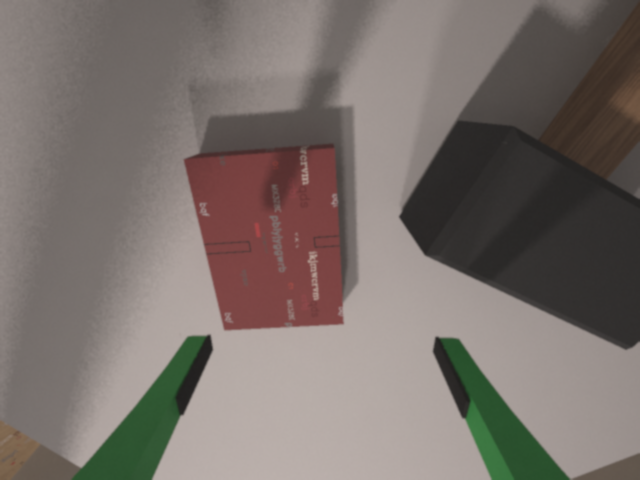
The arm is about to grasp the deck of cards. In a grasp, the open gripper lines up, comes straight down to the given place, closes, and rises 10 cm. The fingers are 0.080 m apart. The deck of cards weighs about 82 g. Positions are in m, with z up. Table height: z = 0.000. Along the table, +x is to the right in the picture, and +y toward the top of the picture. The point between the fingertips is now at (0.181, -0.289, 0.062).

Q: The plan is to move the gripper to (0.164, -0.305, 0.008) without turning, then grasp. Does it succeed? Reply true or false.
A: true

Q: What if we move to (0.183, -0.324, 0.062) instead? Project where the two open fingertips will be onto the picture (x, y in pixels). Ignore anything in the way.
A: (228, 410) and (426, 412)

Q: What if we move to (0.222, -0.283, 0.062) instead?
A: (325, 329) and (552, 331)

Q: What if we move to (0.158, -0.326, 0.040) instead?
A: (188, 371) and (357, 373)

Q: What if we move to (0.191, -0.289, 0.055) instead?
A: (243, 330) and (454, 331)

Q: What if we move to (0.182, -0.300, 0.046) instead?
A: (230, 336) and (419, 337)

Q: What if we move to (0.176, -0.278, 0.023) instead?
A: (226, 264) and (398, 265)

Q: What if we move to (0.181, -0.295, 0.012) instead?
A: (245, 284) and (400, 285)
